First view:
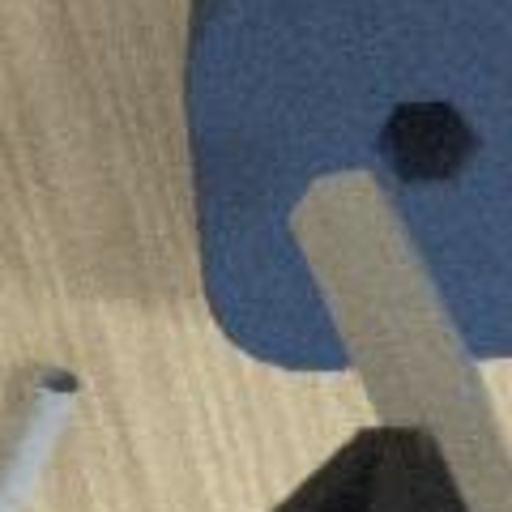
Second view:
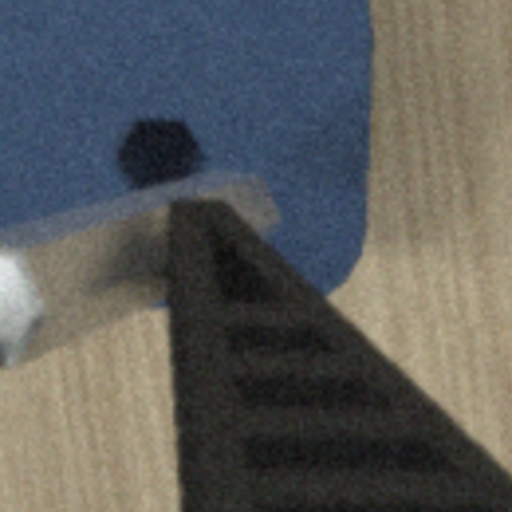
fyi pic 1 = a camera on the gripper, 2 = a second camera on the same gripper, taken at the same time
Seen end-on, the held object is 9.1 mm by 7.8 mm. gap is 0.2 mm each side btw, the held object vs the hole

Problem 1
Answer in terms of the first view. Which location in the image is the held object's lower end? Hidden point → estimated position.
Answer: [337, 202]
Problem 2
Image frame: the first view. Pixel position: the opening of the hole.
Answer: [424, 145]
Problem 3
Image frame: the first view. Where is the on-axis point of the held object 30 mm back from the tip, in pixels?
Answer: [465, 472]
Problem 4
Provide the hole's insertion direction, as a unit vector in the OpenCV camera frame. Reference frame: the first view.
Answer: [-0.10, -0.46, 0.88]
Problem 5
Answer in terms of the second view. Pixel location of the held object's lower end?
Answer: [237, 212]
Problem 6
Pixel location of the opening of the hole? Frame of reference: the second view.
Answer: [160, 159]
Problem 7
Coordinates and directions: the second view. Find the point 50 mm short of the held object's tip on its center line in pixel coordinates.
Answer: [22, 291]
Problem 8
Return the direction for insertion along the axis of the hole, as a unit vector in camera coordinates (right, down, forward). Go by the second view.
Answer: [0.14, -0.24, 0.96]
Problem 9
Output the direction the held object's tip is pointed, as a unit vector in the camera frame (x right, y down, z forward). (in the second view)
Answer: [0.40, 0.04, 0.92]
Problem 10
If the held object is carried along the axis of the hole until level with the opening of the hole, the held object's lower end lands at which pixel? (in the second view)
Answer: [241, 170]
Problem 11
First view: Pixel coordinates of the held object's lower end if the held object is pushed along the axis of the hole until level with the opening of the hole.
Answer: [333, 143]
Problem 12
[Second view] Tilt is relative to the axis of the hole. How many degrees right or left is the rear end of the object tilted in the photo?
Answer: 17° left.
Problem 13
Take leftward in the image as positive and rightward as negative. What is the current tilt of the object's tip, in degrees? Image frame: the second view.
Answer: -17°
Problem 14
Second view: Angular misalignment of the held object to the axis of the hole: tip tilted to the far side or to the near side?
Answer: far side
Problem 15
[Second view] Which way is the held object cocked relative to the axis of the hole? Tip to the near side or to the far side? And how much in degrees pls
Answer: far side, 14°
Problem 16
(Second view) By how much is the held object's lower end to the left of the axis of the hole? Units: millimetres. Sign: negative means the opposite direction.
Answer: -8.2
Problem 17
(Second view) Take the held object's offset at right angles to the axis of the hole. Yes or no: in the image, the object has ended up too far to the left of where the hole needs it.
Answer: No
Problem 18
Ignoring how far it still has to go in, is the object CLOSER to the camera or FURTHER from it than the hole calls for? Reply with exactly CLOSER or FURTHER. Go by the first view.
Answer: CLOSER
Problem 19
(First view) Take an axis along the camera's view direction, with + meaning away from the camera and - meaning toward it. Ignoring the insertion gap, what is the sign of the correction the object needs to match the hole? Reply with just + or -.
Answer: +
